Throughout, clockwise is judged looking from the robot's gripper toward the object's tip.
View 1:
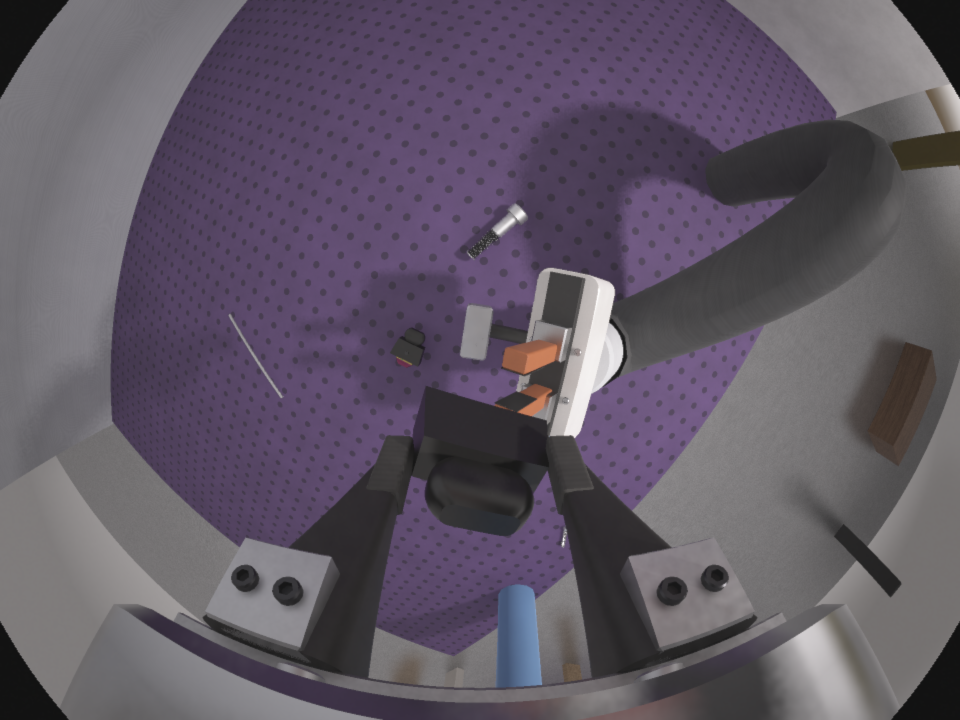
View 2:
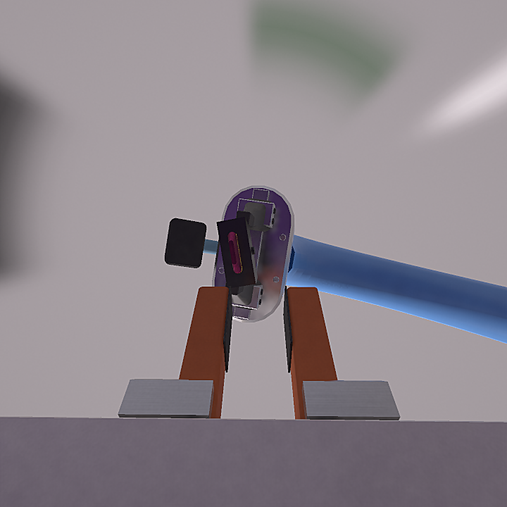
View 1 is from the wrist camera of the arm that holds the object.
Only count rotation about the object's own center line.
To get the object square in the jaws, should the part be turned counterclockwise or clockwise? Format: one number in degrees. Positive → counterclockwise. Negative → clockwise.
+19

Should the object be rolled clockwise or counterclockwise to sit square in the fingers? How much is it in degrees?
counterclockwise, 19°
